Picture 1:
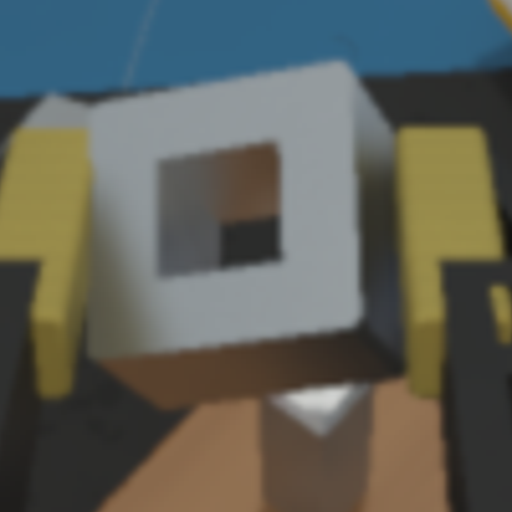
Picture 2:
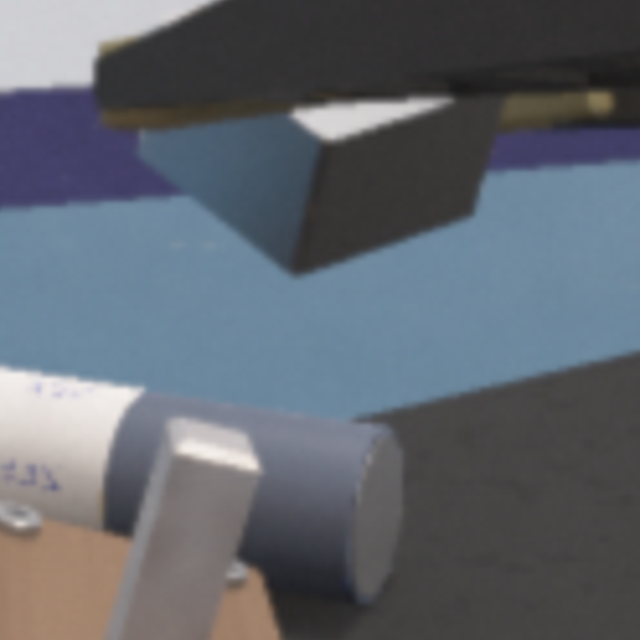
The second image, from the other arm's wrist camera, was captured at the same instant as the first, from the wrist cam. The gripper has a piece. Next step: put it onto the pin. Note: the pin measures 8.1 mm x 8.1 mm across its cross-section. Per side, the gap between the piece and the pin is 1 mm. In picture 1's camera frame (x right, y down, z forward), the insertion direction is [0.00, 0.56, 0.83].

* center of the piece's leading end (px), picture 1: (277, 271)
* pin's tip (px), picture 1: (316, 379)
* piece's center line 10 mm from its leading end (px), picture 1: (236, 228)
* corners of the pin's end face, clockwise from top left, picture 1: (311, 339), (362, 374), (321, 419), (270, 383)
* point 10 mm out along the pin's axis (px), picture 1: (317, 325)
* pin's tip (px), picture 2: (215, 436)
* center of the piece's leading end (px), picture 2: (303, 185)
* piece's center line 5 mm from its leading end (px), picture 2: (314, 137)
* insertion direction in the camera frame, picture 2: [-0.23, 0.94, 0.24]
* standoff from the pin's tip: 26 mm
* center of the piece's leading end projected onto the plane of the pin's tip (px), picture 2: (222, 457)
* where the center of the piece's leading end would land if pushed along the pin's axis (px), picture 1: (280, 419)

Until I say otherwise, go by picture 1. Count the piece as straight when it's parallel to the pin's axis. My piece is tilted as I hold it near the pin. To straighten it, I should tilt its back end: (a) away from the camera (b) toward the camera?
a

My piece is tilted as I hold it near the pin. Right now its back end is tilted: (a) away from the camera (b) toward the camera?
b

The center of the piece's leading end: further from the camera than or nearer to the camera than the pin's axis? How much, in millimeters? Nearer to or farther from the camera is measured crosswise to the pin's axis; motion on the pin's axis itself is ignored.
nearer, 4 mm

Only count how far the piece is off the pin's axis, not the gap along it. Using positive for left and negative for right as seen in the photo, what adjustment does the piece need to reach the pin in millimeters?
-3 mm

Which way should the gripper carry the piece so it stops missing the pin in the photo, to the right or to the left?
It should carry it to the right.

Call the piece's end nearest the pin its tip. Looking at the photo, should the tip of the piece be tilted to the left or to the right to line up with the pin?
To the left.

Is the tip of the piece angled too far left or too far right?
Too far right

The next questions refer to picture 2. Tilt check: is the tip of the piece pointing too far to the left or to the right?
right

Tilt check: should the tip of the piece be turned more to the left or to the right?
left
